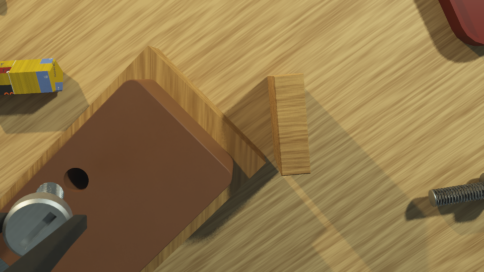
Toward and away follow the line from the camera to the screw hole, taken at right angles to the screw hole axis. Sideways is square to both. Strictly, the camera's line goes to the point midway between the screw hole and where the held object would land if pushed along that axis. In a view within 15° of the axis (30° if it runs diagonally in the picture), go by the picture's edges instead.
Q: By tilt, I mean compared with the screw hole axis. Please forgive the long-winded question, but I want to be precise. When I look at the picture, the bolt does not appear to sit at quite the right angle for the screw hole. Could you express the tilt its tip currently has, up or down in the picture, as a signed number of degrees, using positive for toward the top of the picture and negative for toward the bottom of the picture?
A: +11°
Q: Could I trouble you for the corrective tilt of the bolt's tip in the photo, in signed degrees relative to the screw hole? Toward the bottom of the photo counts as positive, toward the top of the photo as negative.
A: +11°
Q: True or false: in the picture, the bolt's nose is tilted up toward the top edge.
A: True
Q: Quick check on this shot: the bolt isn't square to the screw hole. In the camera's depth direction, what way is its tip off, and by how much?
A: Away from the camera, 15°
